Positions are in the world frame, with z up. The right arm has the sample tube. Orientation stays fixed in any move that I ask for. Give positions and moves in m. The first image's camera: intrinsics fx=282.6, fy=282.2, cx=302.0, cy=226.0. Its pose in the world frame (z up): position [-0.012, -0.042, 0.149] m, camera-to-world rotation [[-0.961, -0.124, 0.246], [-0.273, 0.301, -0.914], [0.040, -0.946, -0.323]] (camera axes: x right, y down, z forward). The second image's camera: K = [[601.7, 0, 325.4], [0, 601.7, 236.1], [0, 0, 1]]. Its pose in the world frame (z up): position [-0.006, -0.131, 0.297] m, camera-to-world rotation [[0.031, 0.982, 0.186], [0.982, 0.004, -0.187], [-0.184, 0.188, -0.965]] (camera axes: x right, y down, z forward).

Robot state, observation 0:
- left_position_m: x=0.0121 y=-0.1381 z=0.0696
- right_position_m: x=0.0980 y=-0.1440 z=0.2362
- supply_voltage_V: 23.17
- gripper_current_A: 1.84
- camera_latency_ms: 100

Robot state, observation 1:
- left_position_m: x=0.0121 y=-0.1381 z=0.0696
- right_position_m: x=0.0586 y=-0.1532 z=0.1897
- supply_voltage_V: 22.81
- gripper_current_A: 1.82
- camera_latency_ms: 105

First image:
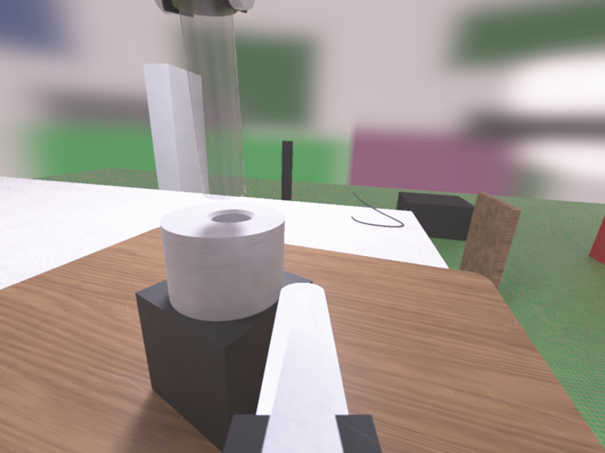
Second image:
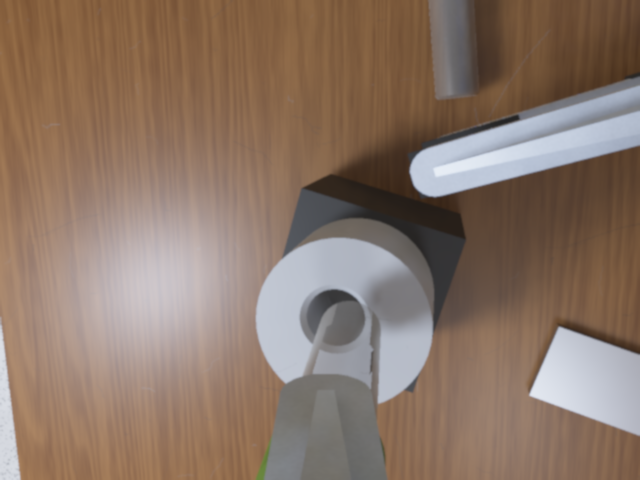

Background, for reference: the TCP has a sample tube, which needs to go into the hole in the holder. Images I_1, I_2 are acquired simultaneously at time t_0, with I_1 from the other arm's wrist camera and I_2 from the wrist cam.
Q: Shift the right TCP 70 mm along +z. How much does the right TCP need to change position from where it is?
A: x=0.0000 y=0.0000 z=0.0700
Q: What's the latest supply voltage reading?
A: 22.81 V
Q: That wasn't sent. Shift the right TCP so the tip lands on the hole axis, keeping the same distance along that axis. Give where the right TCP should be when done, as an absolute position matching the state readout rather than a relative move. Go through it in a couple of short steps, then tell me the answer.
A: Now at x=0.0586 y=-0.1532 z=0.1897
Move by x=0.0011 y=-0.0071 z=0.0000
x: 0.0586 + 0.0011 = 0.0597
y: -0.1532 - 0.0071 = -0.1603
z: 0.1897 + 0.0000 = 0.1897
Final answer: x=0.0597 y=-0.1603 z=0.1897
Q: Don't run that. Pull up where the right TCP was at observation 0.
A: x=0.0980 y=-0.1440 z=0.2362
